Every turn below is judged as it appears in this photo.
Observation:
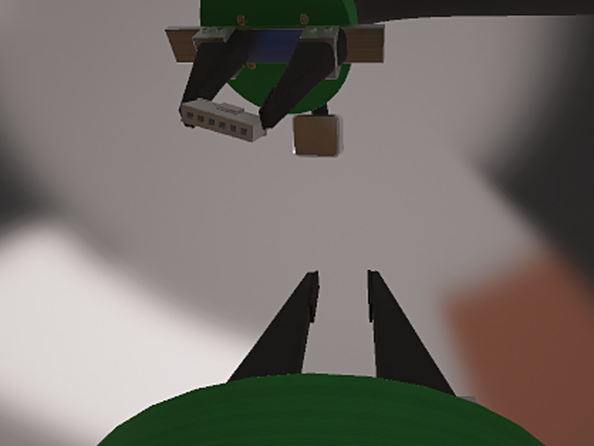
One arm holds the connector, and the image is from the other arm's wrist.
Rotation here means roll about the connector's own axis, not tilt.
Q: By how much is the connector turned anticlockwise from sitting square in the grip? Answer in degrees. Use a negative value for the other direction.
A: -15
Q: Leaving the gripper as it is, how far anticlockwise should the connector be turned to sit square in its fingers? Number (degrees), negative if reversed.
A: +15
